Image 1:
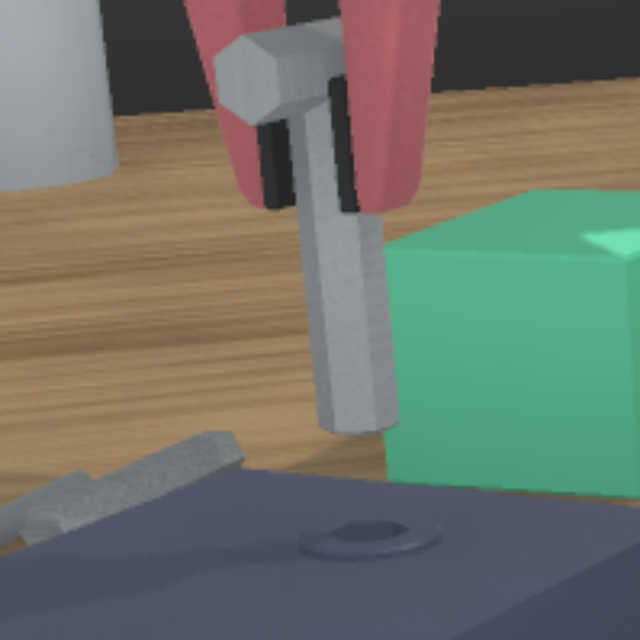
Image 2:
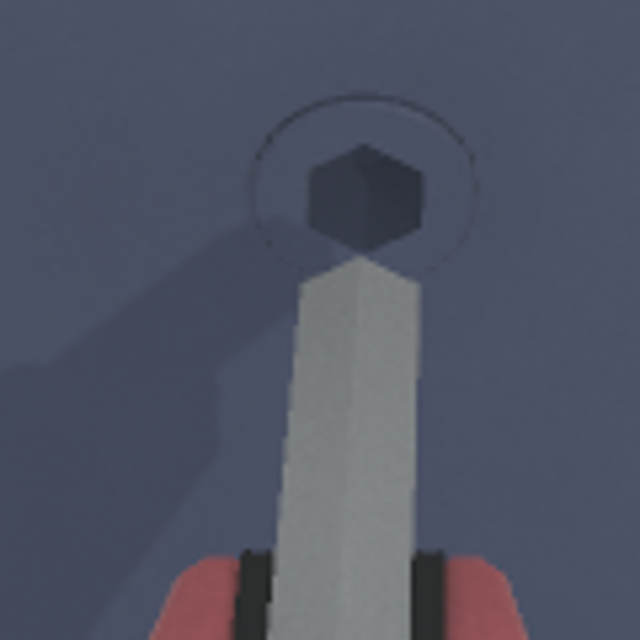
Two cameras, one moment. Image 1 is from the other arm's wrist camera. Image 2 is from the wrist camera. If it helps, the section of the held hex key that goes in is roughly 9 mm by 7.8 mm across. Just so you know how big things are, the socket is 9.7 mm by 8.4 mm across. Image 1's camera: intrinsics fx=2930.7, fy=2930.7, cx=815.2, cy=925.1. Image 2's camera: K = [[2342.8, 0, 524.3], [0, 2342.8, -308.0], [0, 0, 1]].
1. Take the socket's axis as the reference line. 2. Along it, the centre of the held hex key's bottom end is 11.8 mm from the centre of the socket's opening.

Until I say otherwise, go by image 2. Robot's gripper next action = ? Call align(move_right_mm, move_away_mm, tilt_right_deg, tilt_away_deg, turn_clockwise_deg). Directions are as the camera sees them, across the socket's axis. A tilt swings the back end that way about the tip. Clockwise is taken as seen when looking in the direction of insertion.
align(-0.2, 0.0, 0, 0, 0)
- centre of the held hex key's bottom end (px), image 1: (359, 428)
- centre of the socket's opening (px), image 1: (368, 531)
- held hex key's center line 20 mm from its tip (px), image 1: (342, 247)
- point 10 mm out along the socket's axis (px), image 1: (360, 444)
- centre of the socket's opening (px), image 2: (364, 199)
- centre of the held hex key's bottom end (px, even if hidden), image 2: (360, 306)
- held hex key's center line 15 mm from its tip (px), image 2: (351, 464)
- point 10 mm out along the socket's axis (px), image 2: (359, 289)
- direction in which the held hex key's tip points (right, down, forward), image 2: [-0.03, -0.41, 0.91]
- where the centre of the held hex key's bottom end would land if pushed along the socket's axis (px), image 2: (366, 199)
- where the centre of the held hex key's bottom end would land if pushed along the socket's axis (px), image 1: (369, 531)
